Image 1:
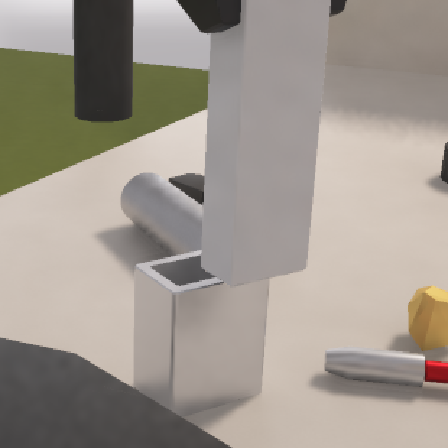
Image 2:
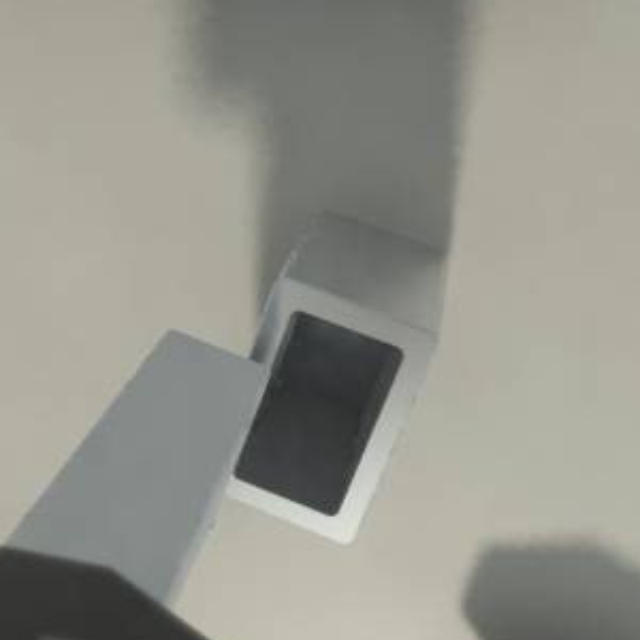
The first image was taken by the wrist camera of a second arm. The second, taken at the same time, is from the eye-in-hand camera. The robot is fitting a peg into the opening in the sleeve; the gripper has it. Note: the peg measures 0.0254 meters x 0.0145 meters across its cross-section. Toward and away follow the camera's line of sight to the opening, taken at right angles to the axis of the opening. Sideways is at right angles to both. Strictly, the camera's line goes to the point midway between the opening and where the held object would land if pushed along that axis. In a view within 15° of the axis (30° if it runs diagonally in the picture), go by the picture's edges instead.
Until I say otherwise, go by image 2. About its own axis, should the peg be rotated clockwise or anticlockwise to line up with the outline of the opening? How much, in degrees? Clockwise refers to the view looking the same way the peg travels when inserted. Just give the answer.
1° anticlockwise

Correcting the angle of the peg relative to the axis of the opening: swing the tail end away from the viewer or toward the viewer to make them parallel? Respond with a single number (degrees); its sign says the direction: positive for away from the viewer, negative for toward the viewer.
0

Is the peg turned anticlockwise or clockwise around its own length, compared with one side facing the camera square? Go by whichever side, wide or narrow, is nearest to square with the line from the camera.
anticlockwise

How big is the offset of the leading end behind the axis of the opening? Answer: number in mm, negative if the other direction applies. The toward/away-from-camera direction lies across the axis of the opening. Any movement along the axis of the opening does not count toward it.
8

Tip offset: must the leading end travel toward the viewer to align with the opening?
yes

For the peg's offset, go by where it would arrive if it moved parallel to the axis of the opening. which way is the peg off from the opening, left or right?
left

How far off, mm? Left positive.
14 mm
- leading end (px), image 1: (253, 270)
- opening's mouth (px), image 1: (201, 267)
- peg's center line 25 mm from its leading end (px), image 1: (258, 184)
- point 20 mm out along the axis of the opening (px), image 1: (204, 201)
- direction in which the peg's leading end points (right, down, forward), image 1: [0.03, 0.93, 0.36]
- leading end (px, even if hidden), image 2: (191, 427)
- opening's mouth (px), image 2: (315, 415)
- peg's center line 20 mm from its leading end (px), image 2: (154, 491)
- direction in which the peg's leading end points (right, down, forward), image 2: [0.30, -0.30, 0.90]
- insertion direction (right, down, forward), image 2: [0.30, -0.30, 0.90]
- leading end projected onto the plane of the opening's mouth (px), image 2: (197, 417)
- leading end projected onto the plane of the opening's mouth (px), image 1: (252, 281)

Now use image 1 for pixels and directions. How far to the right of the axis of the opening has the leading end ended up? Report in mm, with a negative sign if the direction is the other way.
14

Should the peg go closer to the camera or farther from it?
Farther
